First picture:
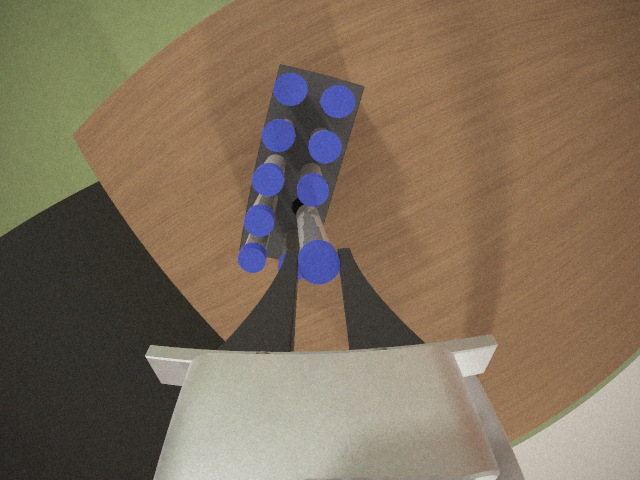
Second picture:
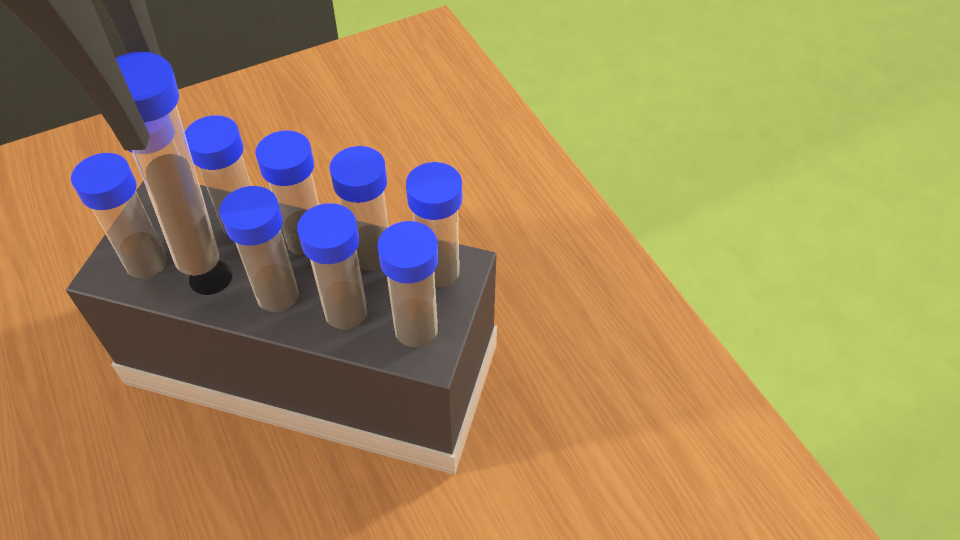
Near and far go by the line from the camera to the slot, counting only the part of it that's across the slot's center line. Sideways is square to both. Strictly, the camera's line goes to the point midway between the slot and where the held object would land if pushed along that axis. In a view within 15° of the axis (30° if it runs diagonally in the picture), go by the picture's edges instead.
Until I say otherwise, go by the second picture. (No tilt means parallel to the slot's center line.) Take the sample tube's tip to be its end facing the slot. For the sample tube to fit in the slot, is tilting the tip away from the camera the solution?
No
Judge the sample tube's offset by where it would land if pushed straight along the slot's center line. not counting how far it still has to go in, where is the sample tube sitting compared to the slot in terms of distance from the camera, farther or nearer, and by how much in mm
nearer, 3.5 mm
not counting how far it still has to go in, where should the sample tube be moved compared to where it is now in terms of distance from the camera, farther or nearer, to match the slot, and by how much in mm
farther, 3.5 mm
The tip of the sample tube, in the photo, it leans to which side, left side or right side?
left
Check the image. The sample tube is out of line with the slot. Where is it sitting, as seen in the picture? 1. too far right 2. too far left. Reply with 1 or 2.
2
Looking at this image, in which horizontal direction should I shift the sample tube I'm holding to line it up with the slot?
To the right.
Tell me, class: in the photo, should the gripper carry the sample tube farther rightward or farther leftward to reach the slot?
It should carry it farther rightward.
